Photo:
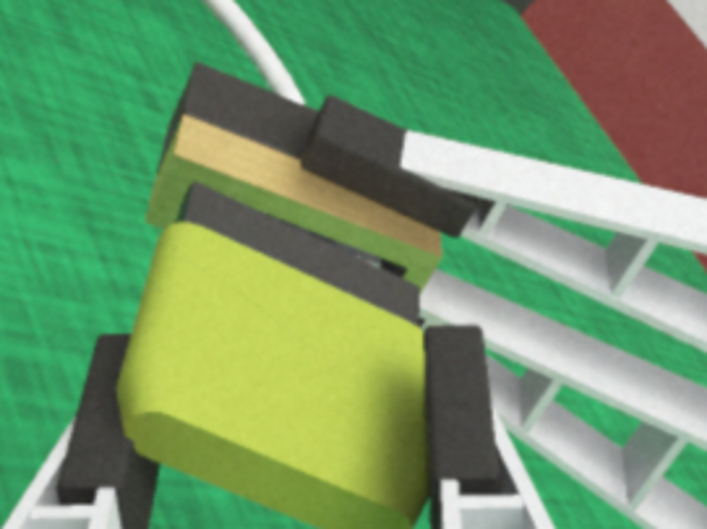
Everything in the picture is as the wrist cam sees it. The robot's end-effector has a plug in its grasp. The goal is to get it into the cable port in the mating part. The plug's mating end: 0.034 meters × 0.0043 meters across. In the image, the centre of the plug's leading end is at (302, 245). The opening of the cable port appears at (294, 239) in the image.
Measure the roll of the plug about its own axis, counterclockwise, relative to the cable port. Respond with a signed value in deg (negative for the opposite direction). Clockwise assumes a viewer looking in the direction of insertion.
-4.3
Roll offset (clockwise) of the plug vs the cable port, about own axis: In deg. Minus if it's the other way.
4.3
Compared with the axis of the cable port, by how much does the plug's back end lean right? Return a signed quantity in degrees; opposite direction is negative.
-2.1
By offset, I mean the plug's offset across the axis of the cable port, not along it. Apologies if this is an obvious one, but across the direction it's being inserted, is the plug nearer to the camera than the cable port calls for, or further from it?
nearer
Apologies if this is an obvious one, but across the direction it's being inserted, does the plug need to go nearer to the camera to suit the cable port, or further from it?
further
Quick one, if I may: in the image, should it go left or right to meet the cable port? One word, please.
left
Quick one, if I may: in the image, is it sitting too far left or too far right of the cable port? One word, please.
right
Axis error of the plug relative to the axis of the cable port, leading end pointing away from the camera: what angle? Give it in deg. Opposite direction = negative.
-2.8
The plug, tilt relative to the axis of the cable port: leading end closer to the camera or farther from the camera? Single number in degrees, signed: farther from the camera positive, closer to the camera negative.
-2.8
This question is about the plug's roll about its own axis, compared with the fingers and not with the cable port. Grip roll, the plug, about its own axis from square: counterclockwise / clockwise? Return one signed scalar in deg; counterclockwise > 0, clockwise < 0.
-30.7
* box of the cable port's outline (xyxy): [177, 184, 408, 293]
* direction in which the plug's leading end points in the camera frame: [0.04, -0.56, 0.82]
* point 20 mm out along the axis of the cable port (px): (288, 319)
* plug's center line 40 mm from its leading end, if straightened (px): (289, 439)
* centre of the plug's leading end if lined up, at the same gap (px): (290, 298)
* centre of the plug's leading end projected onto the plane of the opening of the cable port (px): (305, 188)
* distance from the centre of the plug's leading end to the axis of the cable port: 8.9 mm
